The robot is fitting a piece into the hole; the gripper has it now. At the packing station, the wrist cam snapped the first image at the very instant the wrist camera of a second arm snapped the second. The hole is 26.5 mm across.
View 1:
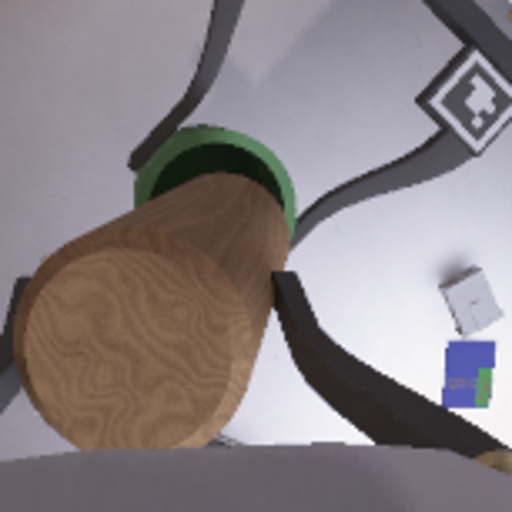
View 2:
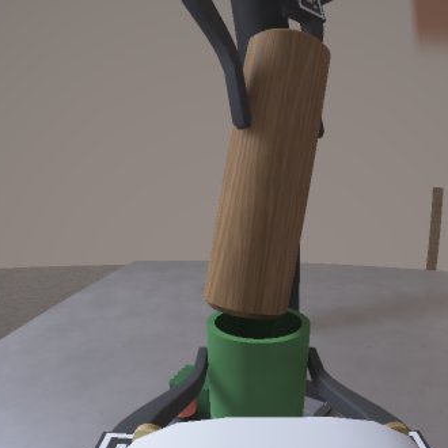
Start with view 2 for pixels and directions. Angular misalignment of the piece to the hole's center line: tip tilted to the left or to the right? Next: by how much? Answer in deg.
10° left
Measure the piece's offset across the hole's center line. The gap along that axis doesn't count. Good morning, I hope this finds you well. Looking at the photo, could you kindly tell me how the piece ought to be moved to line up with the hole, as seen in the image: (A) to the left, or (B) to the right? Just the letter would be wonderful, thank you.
B
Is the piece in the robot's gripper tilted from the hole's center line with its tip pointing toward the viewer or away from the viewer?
Toward
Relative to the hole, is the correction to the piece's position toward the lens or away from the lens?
Toward the lens
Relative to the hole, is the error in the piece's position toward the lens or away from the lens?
Away from the lens
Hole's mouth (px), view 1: (216, 211)
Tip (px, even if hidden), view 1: (222, 239)
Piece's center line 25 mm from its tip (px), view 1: (205, 260)
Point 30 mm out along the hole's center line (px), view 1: (235, 233)
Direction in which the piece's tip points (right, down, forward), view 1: [0.22, -0.12, 0.97]
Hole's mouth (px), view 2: (258, 321)
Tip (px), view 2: (244, 309)
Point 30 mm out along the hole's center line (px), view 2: (259, 221)
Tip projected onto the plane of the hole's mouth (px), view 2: (244, 317)
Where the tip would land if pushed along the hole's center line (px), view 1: (221, 237)
